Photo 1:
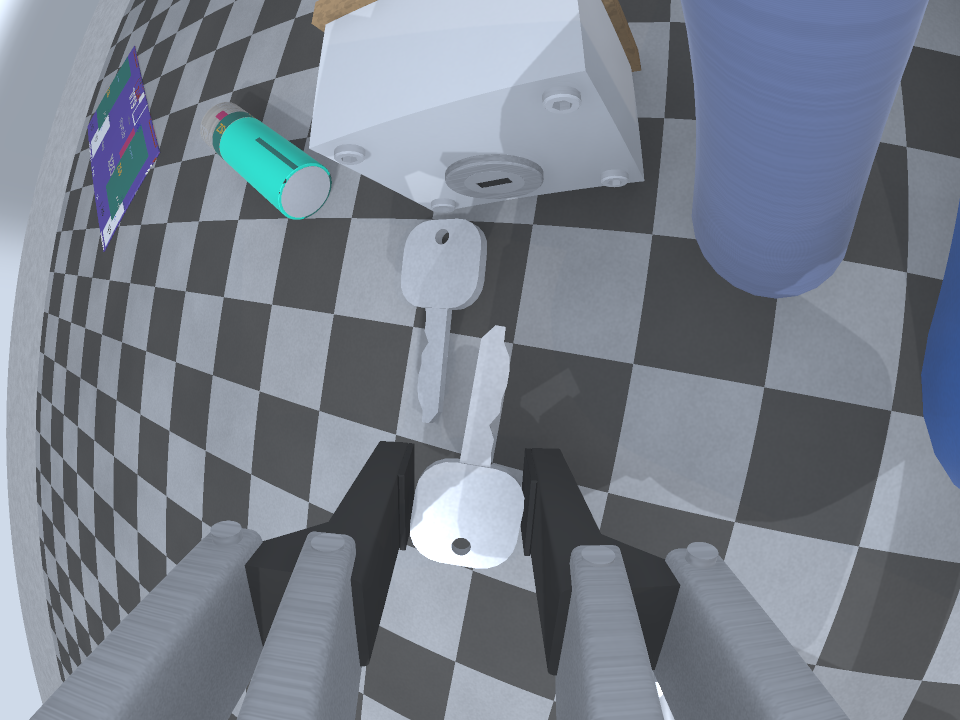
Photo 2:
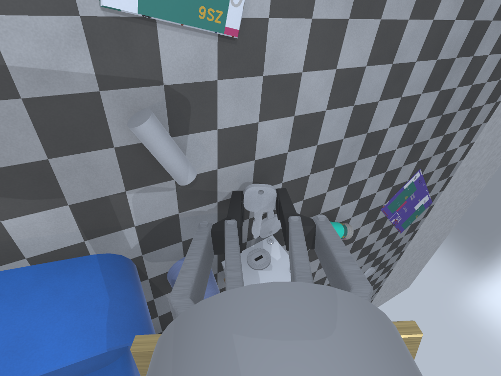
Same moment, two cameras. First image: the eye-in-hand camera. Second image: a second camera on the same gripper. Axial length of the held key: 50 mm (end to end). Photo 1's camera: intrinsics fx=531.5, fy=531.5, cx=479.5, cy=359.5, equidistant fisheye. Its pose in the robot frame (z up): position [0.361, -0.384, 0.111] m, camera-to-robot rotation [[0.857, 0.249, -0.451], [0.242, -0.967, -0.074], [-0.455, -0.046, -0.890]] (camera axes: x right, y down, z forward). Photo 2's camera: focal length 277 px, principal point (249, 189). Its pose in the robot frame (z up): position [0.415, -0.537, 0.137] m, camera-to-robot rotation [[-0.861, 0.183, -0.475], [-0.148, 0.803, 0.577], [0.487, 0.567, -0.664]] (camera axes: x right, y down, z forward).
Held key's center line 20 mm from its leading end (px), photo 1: (482, 425)
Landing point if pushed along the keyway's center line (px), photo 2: (257, 258)
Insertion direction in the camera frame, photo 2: [0.10, 0.72, 0.69]
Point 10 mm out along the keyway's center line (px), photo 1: (494, 228)
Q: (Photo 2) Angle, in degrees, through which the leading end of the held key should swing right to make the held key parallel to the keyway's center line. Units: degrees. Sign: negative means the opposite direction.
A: +10
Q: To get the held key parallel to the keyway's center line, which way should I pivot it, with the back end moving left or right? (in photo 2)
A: Left
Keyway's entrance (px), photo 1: (494, 182)
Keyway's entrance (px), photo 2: (258, 258)
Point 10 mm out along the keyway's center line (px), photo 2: (257, 251)
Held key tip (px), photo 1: (500, 326)
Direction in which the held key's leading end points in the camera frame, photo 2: [-0.08, 0.80, 0.60]
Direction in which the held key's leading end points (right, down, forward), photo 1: [0.17, -0.98, -0.05]
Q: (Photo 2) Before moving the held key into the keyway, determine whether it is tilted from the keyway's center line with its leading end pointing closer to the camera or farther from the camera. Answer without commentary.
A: Closer
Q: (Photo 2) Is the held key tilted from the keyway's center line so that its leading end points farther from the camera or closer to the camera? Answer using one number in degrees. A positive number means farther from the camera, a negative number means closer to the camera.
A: -6
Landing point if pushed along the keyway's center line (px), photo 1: (498, 181)
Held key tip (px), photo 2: (254, 237)
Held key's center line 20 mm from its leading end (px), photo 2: (257, 218)
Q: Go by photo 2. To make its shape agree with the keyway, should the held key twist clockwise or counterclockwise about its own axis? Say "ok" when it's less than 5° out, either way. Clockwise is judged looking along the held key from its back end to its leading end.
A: Counterclockwise
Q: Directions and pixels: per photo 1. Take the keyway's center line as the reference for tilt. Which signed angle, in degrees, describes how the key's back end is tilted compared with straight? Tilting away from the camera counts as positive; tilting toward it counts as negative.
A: +6°
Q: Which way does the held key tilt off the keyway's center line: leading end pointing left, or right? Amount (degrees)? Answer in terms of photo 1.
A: 10° right
